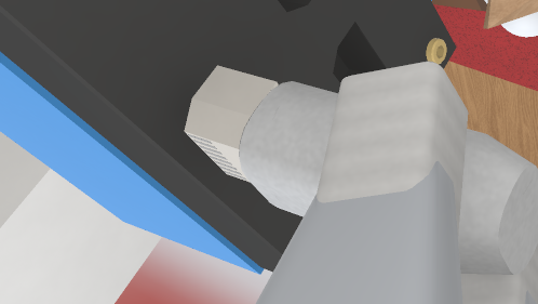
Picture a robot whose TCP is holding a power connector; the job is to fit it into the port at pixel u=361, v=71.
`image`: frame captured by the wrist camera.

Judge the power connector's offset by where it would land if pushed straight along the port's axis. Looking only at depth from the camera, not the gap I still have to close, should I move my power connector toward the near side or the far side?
Toward the far side.

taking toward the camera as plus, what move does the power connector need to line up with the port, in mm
-27.7 mm

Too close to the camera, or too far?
Too close.

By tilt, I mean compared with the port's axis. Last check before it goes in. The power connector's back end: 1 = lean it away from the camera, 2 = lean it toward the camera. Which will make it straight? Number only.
2

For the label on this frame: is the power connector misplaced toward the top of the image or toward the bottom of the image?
Bottom

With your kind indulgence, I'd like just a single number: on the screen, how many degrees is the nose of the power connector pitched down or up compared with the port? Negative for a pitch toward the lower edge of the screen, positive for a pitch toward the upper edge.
+2°

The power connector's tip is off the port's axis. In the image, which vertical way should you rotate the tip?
Down

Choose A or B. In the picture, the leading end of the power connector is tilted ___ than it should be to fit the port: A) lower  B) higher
B
